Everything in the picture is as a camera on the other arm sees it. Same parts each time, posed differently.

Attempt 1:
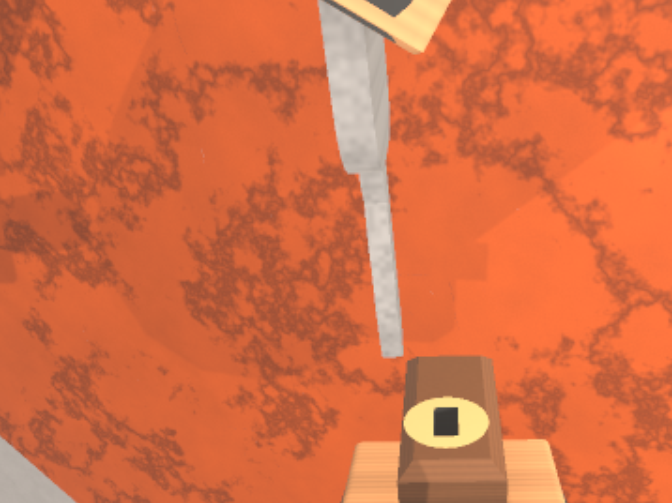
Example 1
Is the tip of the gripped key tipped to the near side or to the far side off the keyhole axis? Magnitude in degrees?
Far side, 1.4 deg

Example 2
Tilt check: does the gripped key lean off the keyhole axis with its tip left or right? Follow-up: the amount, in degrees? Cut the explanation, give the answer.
Right, 2.0 deg

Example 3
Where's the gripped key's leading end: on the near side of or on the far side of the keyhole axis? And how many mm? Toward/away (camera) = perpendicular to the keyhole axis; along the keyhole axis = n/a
0 mm

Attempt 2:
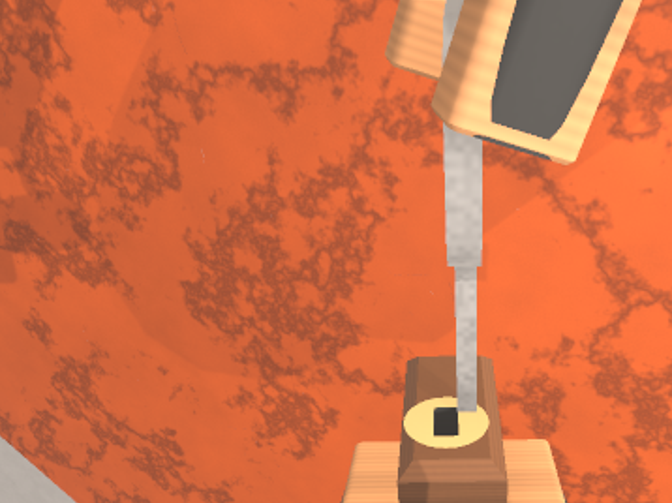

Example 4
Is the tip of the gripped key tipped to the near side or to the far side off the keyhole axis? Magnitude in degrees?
Far side, 4.4 deg

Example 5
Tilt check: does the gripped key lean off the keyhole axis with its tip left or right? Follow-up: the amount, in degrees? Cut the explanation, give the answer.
0.0 deg

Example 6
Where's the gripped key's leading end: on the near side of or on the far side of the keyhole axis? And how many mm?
Far side, 3 mm

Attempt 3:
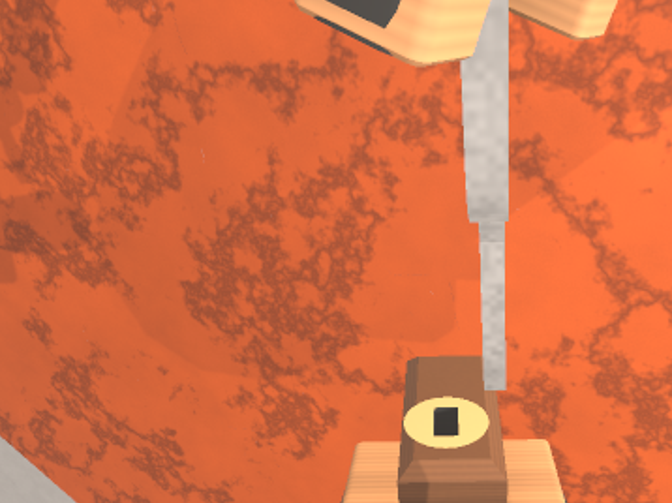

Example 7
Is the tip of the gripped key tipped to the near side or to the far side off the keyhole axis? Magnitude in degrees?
Far side, 5.9 deg

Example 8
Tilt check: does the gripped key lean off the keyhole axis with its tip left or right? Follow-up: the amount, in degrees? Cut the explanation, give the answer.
Right, 1.7 deg

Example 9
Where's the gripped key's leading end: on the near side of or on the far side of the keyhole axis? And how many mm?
Near side, 4 mm

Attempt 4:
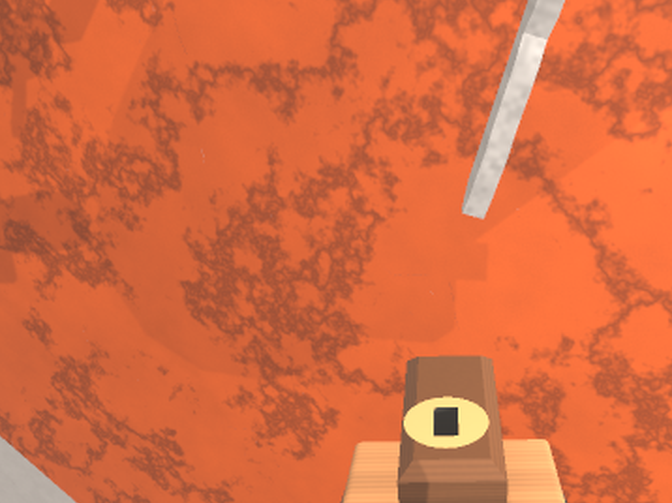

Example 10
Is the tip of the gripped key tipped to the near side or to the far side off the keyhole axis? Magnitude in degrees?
Far side, 2.1 deg

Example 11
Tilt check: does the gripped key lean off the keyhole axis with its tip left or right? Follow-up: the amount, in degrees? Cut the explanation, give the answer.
Left, 18.2 deg

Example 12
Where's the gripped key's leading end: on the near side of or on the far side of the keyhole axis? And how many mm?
Far side, 3 mm
